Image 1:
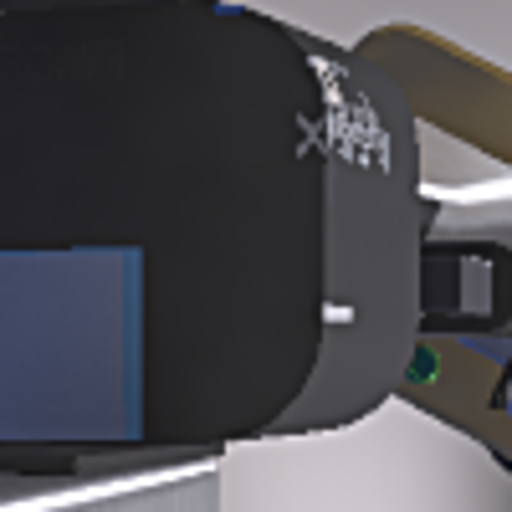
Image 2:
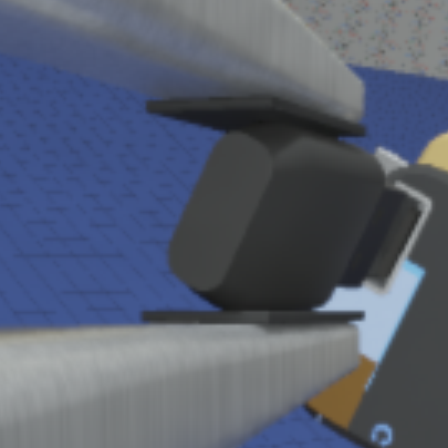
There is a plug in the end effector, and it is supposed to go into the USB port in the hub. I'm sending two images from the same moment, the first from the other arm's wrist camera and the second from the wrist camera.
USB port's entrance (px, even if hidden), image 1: (277, 348)
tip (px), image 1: (390, 284)
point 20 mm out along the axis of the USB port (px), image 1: (360, 348)
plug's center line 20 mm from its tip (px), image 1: (445, 291)
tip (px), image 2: (367, 231)
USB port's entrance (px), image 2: (389, 239)
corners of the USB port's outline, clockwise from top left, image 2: (396, 186), (427, 204), (383, 291), (352, 273)
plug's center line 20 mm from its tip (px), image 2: (298, 222)
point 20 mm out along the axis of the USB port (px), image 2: (335, 225)
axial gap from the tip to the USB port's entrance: 23.5 mm
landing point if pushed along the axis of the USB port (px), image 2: (428, 247)
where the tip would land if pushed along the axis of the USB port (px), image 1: (297, 275)
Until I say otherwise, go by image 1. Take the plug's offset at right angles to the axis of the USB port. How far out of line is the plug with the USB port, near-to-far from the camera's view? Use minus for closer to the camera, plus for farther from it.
-1.3 mm
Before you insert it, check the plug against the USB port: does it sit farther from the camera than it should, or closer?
Closer
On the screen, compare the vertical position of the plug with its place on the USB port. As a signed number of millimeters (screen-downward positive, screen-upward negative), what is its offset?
-5.2 mm
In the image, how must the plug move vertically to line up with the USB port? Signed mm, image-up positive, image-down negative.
-5.2 mm
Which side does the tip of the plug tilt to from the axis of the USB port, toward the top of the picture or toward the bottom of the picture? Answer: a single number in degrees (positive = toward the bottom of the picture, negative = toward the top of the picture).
0
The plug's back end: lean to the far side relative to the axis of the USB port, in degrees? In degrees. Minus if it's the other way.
2
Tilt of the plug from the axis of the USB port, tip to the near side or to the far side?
near side
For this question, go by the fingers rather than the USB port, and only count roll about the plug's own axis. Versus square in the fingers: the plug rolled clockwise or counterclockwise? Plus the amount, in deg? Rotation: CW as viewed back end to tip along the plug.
clockwise, 28 degrees
